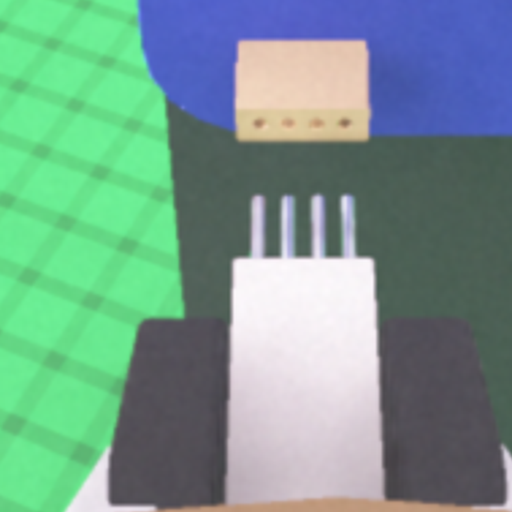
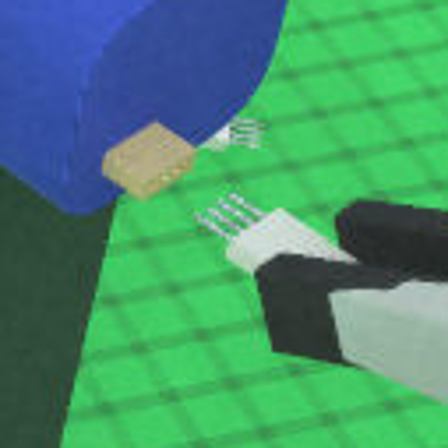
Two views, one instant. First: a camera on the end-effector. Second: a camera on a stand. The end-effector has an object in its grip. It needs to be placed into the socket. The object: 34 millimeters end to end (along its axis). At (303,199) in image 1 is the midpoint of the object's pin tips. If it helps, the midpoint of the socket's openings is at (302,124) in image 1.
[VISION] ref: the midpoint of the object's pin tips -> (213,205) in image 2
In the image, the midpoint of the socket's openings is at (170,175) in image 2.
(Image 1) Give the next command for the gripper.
It's lined up and straight, so guide it straight in.
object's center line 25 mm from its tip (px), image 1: (304,472)
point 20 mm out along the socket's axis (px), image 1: (303,314)
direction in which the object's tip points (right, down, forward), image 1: [0.00, -0.68, 0.74]
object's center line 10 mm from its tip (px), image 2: (265,241)
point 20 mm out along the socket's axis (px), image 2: (273,246)
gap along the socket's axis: 8.4 mm
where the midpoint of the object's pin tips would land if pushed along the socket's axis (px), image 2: (170,175)
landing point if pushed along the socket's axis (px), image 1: (302,124)
